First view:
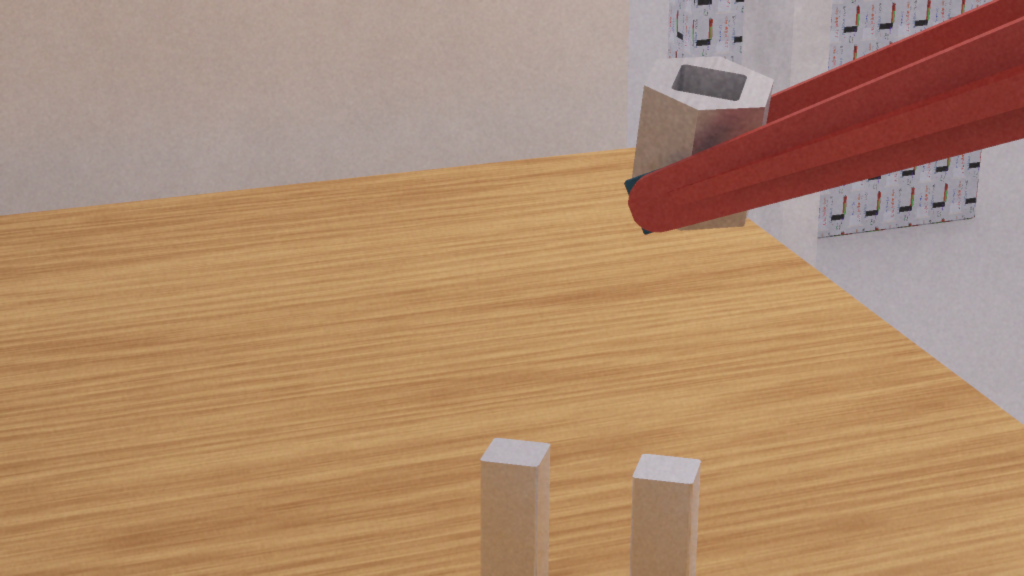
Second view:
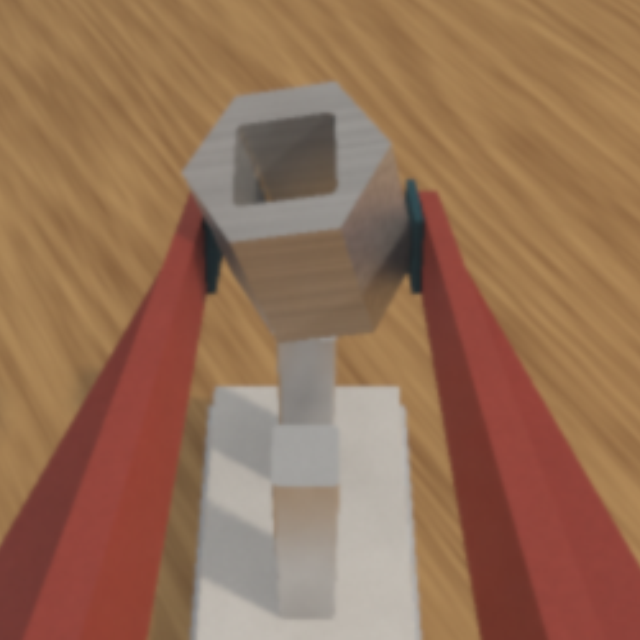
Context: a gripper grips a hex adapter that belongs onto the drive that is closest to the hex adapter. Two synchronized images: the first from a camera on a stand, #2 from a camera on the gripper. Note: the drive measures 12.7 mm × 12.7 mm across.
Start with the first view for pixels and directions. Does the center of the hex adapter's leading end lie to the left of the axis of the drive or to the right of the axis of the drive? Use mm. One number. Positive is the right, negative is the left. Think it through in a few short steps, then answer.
Leading end at (691, 201), drive at (667, 468)
Gap along the axis ≈ 57.5 mm
Pushed straight on, it lands at (680, 463)
Its miss has a component of 13.0 px to the right
Scale that way ≈ 4.77 px/mm
Offset = 13.0 / 4.77 = 2.7 mm
=> 2.7
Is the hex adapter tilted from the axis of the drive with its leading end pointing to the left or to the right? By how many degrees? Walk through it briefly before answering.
Leading end at (691, 201)
20 mm back along its center line: (705, 110)
If it were straight, that would be at (695, 102)
The difference has a component of 9.9 px to the right
At about 5.14 px/mm, that's 9.9 / 5.14 = 1.9 mm
Its rear end leans asin(1.9 / 20) = 5° that way, so its leading end points to the left
=> left, 5°
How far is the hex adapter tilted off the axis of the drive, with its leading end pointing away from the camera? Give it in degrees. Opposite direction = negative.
13
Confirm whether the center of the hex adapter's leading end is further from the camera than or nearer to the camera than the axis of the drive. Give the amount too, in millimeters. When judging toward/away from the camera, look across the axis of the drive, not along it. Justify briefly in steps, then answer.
The first view: leading end at (691, 201), drive at (667, 468)
The second view: leading end at (324, 268), drive at (305, 454)
Let g be the gap along the axis, d the offset away from the first view's camera, and s the offset to the right in the first view
s ≈ 2.7 mm
In the first view it looks 53.6 mm out along the axis: 0.91 g + 0.41 d = 53.6
In the second view it looks 3.1 mm across the axis (right is positive): 0.99 d + 0.12 s = 3.1
Solving: g = 57.6 mm, d = 2.8 mm
=> further, 2.8 mm
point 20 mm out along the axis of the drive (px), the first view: (670, 379)
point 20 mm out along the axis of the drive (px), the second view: (304, 396)
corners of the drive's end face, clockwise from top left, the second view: (272, 425), (338, 425), (339, 485), (270, 485)
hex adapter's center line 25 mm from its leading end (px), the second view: (286, 163)
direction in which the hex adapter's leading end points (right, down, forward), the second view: [0.20, 0.57, 0.80]
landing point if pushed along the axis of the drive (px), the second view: (322, 466)
